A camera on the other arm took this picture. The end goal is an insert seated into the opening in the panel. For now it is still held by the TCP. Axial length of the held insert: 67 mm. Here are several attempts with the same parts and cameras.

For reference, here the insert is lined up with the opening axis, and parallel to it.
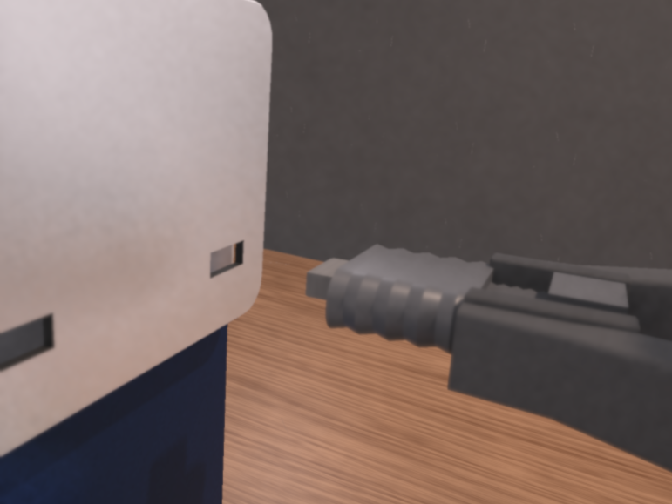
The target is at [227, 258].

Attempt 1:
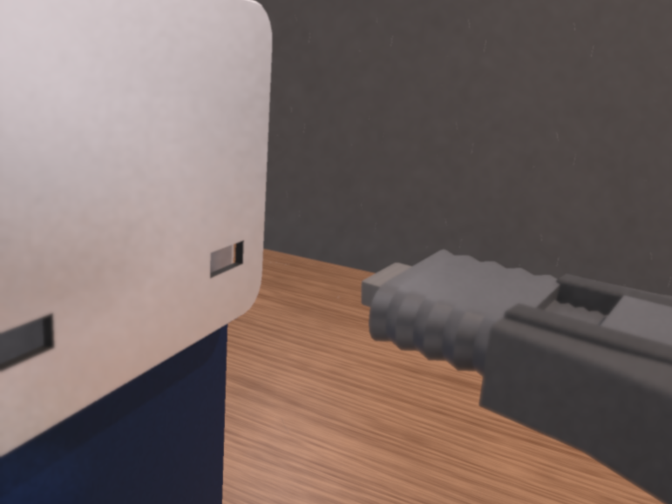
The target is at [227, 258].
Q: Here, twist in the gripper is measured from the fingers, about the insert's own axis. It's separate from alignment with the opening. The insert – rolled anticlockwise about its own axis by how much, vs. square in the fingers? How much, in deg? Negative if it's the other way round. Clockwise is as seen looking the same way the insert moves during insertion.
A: 7

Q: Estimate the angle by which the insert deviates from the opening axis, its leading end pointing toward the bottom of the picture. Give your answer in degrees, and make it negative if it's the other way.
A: -5

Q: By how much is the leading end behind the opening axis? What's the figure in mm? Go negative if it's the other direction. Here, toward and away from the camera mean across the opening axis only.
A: 4.3

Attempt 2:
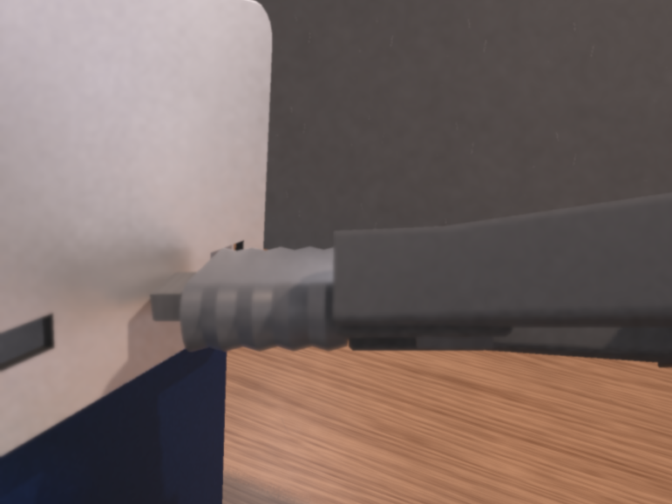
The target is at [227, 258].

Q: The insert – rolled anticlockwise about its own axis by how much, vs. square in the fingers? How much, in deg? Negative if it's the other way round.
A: 29

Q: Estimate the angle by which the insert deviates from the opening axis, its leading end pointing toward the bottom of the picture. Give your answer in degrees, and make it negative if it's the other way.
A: 12

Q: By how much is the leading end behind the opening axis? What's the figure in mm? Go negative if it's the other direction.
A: -26.8

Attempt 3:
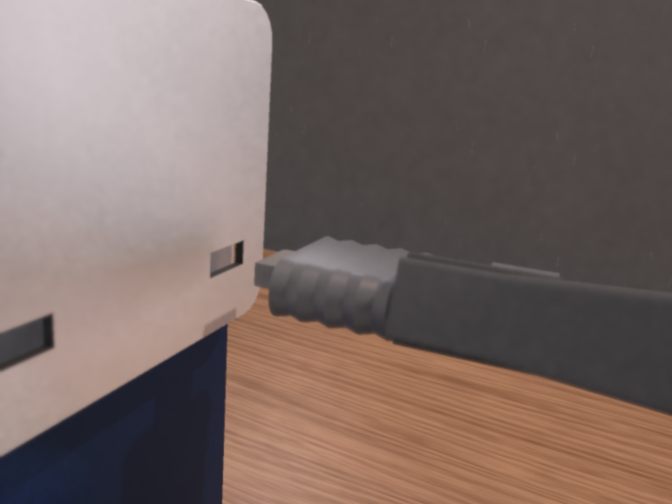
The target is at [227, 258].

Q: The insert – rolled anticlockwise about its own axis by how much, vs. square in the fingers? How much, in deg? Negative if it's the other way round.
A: 18

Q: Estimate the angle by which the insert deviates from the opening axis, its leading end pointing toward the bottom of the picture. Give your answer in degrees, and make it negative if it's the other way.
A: 0

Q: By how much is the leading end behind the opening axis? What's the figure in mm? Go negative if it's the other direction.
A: -0.2

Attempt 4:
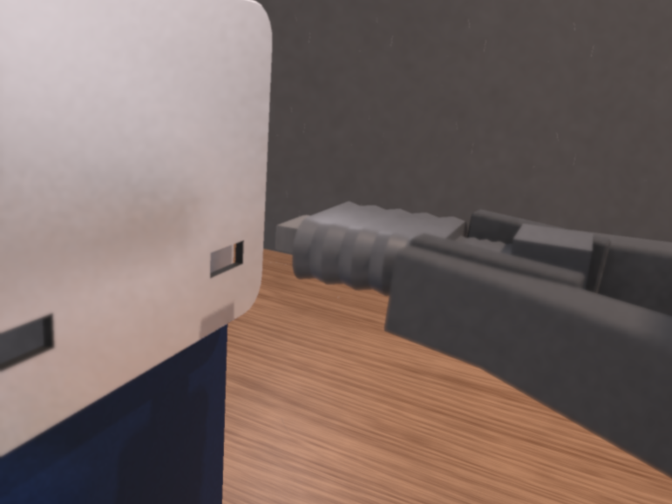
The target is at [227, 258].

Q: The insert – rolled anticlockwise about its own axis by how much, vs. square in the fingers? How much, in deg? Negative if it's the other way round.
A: 0

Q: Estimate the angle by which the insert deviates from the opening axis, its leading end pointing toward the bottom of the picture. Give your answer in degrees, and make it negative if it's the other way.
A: 0

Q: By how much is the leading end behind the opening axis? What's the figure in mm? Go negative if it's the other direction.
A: -3.3
